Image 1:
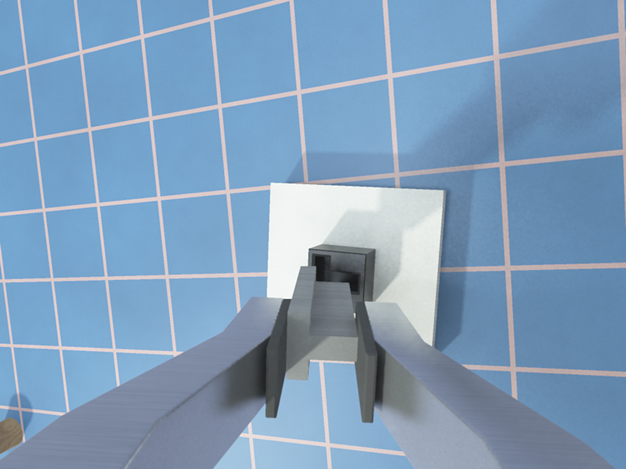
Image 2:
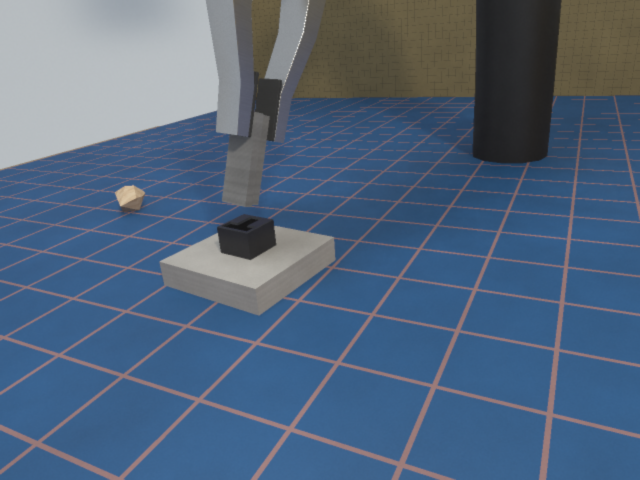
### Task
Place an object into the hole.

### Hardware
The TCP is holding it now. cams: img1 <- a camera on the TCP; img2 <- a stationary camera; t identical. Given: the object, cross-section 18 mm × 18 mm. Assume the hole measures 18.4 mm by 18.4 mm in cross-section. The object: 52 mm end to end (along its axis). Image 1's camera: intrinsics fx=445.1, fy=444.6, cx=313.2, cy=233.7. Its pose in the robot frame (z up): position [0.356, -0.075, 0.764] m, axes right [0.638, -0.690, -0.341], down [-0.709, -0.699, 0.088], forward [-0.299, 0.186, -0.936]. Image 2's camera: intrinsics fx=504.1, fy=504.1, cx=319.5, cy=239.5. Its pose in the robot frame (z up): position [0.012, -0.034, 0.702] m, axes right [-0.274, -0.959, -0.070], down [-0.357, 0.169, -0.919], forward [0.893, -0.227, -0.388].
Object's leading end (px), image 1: (324, 290)
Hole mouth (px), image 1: (335, 281)
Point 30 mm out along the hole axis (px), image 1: (308, 298)
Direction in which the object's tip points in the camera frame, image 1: [0.03, -0.16, 0.99]
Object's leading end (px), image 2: (243, 204)
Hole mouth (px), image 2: (245, 222)
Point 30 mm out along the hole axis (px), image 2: (238, 174)
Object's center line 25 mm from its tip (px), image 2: (249, 161)
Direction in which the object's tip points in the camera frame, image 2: [-0.15, 0.98, 0.16]
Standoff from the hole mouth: 12.1 mm
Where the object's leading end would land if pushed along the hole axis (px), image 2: (246, 223)
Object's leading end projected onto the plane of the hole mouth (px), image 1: (333, 284)
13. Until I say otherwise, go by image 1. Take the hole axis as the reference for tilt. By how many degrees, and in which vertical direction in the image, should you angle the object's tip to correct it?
4° down
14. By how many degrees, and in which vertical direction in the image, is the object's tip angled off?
4° up
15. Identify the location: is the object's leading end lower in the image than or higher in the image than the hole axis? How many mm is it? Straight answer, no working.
1.3 mm lower
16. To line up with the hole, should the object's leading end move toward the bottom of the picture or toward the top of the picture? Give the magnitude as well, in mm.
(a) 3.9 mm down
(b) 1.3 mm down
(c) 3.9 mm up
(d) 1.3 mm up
d
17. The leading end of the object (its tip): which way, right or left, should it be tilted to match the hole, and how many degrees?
Right, 18°
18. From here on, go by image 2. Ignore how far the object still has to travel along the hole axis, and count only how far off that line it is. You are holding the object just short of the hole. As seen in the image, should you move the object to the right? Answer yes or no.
No
